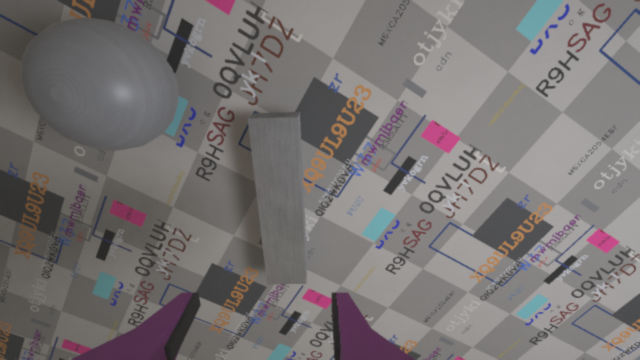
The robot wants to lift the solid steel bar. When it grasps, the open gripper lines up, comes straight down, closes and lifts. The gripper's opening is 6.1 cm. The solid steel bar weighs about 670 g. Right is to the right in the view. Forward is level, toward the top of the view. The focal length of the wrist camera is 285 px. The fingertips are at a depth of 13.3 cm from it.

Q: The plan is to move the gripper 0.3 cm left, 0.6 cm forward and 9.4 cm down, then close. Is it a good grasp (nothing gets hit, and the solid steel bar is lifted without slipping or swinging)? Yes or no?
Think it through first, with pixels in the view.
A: Open fingertips: [242, 198] and [322, 198]
Their height above the table: 0.4 cm
Way in: clear.
The fingers overlap it by 1.7 cm from their tips.
Width at the pads: 3.1 cm
Once gripped, the pads press on it head-on.
Weight: about 670 g
Center of mass: [282, 204], 0.2 cm horizontally from the middle of where it's gripped
The pads can hold that.
Answer: Yes
